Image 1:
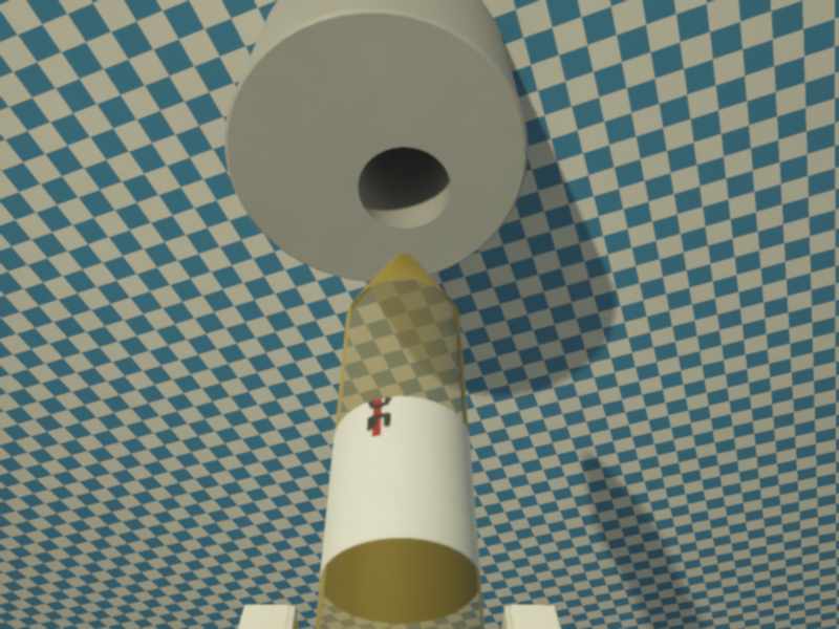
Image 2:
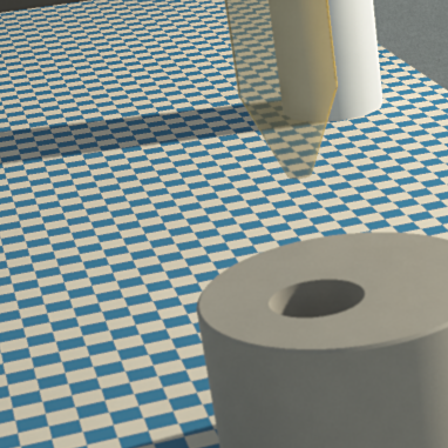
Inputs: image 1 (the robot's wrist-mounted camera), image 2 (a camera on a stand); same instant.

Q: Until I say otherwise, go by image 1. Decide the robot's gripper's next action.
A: It's lined up and straight, so push it straight in.
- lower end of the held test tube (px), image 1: x=403, y=263
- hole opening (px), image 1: x=404, y=189
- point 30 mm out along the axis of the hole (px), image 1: x=403, y=251
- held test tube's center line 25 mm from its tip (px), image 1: x=403, y=331
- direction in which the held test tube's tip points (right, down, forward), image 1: [-0.01, -0.64, 0.77]
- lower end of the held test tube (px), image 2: x=299, y=175
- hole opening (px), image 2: x=317, y=298
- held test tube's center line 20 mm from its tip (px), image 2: x=289, y=99
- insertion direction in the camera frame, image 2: [0.06, 0.90, 0.43]
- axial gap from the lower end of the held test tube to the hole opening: 34.7 mm
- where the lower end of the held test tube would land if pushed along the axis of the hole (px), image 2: x=315, y=298
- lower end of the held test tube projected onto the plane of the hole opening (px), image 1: x=404, y=190
